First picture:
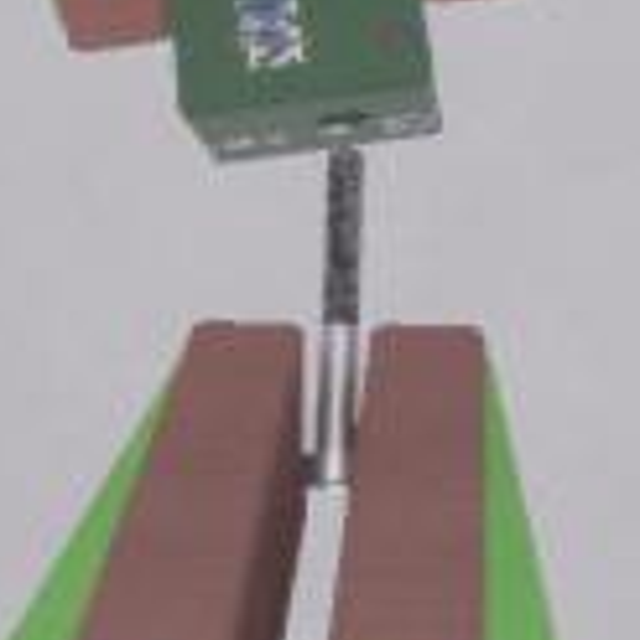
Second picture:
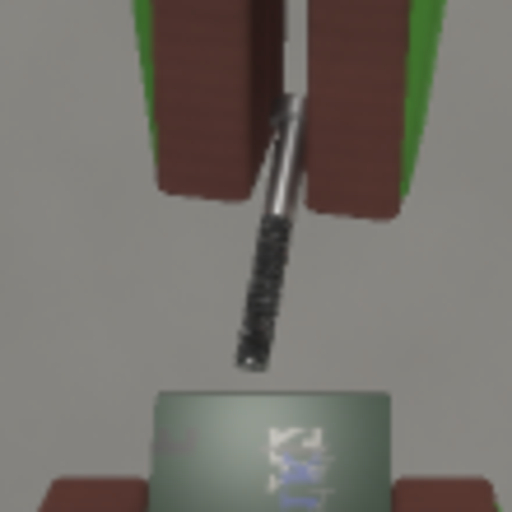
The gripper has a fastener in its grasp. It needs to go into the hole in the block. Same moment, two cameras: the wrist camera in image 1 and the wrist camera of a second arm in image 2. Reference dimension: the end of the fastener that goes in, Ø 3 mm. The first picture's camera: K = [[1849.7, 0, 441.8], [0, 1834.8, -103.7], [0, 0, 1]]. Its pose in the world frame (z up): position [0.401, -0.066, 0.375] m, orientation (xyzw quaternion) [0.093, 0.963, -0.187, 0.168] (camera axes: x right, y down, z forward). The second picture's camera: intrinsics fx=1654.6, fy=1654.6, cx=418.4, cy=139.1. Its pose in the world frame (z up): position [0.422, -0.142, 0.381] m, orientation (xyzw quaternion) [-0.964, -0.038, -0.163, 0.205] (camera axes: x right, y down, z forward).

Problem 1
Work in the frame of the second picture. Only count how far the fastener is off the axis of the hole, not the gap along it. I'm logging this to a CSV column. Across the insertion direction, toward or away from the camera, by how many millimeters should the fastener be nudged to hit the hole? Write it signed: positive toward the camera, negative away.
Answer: -2.9
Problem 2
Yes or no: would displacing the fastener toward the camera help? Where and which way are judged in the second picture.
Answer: No
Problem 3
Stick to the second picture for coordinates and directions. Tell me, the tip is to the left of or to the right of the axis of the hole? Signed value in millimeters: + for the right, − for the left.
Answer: -0.4
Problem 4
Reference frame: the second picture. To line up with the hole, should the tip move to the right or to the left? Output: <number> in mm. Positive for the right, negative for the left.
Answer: +0.4
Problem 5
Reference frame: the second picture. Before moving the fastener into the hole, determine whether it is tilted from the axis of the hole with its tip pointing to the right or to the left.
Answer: left
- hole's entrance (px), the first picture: (343, 119)
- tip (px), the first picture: (346, 153)
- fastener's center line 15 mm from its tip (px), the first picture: (338, 355)
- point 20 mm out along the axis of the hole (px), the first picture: (373, 383)
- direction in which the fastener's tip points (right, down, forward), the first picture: [0.02, -0.91, 0.42]
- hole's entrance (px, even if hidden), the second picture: (253, 417)
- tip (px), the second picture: (250, 367)
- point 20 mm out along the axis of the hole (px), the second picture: (262, 198)
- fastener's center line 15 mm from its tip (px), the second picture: (281, 199)
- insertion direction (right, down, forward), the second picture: [0.01, 0.90, -0.44]
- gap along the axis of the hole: 3.4 mm
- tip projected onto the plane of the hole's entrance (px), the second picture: (249, 407)
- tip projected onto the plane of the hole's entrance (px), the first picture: (341, 109)
